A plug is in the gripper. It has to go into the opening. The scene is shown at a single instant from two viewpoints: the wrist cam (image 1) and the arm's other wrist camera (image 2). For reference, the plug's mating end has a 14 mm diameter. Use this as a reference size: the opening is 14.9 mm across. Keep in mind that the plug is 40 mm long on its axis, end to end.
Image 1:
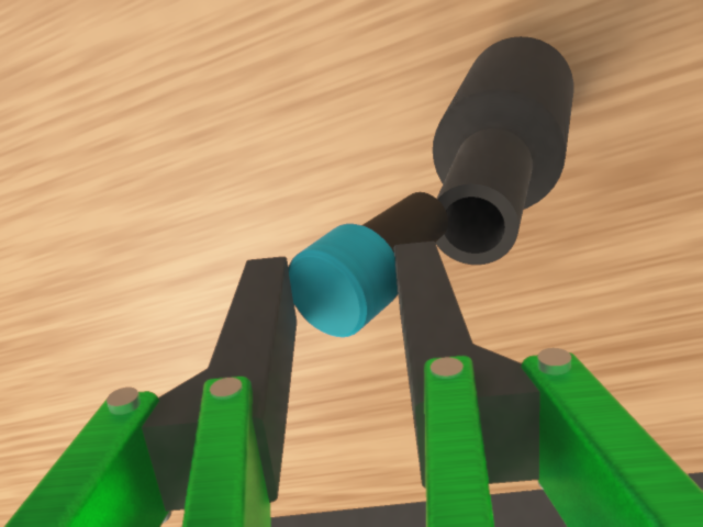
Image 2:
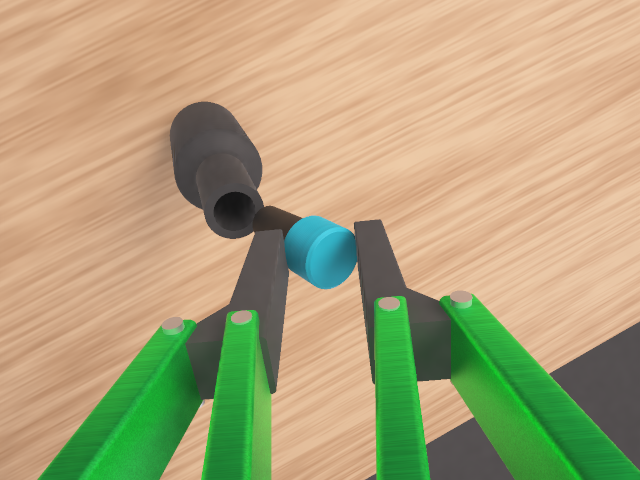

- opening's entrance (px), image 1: [473, 225]
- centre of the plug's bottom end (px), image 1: [424, 216]
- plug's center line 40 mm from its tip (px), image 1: [322, 296]
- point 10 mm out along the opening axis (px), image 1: [466, 244]
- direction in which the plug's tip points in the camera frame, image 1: [0.57, -0.44, 0.69]
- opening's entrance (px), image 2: [234, 211]
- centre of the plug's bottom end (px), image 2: [267, 222]
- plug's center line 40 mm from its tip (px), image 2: [335, 259]
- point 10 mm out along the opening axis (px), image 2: [238, 222]
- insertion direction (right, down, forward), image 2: [-0.28, -0.40, 0.87]
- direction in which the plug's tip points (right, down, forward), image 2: [-0.57, -0.30, 0.76]
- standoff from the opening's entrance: 5.2 mm
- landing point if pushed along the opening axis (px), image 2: [265, 217]
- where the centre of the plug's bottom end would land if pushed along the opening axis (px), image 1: [429, 207]

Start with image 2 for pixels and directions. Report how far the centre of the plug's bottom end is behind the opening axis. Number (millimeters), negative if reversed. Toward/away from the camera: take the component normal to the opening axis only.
6.7

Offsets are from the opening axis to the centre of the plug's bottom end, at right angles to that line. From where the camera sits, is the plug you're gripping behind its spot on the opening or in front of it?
Behind

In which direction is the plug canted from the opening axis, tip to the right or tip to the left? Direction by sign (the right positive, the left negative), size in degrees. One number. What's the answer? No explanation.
-19

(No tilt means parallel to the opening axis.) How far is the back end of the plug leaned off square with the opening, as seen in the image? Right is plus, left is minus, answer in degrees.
19°

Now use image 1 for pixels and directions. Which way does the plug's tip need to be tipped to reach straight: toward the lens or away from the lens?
Away from the lens, by 8°.

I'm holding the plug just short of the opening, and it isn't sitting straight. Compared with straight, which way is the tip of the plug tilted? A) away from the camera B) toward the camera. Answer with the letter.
B

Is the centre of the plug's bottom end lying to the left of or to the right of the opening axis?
left

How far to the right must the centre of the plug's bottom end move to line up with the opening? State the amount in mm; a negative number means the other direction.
11.2
